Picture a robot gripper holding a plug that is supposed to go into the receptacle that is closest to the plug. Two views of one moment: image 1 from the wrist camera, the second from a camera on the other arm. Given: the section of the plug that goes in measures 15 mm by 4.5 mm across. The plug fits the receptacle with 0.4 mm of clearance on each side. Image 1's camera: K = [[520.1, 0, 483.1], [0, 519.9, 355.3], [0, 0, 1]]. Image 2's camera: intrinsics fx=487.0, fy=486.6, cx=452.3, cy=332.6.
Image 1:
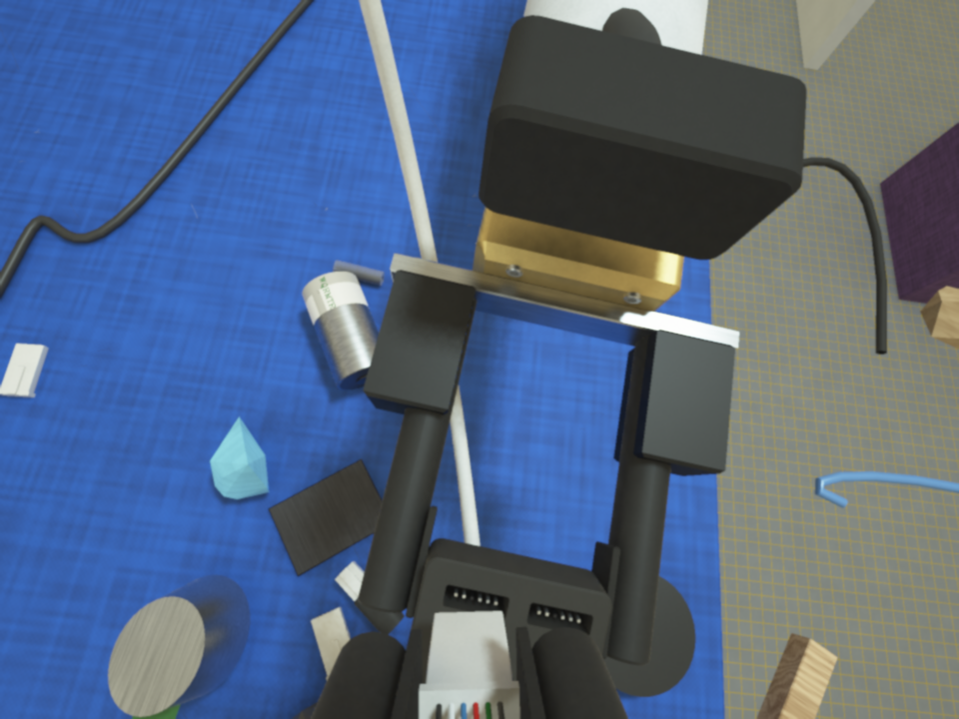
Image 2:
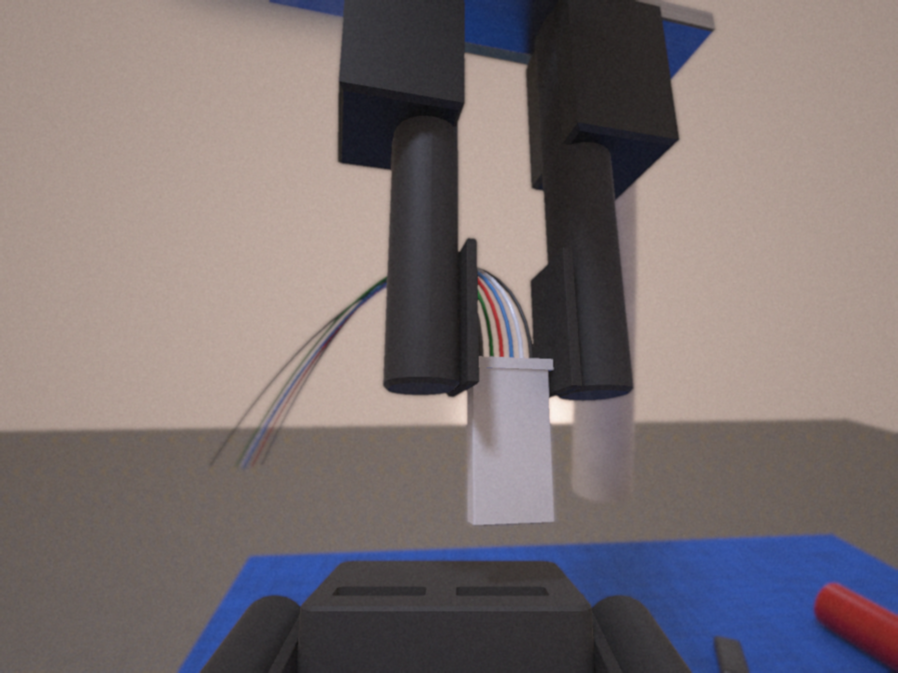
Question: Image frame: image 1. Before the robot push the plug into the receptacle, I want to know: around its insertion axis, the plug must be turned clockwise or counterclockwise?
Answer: Clockwise
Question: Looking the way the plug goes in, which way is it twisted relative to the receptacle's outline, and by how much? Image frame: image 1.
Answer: Counterclockwise, 13°
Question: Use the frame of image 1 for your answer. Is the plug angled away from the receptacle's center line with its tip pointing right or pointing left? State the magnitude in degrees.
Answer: 0 degrees
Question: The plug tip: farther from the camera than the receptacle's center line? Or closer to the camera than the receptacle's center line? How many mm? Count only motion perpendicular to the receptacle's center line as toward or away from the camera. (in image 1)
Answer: 0.4 mm closer
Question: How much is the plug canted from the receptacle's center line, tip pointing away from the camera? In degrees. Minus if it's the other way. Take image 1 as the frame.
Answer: 0
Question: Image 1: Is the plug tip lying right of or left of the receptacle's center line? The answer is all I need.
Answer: Left
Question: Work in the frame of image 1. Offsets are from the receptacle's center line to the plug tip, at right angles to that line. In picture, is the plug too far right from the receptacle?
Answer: No
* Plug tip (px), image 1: x=468, y=621
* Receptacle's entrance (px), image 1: x=476, y=601
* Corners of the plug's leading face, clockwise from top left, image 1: x=434, y=612, x=502, y=610, x=502, y=631, x=434, y=633
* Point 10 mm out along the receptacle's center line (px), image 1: x=476, y=621
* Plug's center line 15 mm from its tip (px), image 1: x=469, y=658
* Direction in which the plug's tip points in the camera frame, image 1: [-0.03, 0.04, 1.00]
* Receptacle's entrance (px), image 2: x=501, y=591
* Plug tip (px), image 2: x=510, y=523
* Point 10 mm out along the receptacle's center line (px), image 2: x=500, y=529
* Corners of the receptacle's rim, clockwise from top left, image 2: x=455, y=586, x=544, y=586, x=550, y=595, x=455, y=595
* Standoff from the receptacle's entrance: 11.1 mm
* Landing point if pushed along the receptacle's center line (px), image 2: x=512, y=591
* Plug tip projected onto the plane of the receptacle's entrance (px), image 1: x=468, y=600
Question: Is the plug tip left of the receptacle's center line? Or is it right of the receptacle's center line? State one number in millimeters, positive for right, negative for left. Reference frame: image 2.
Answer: 1.9
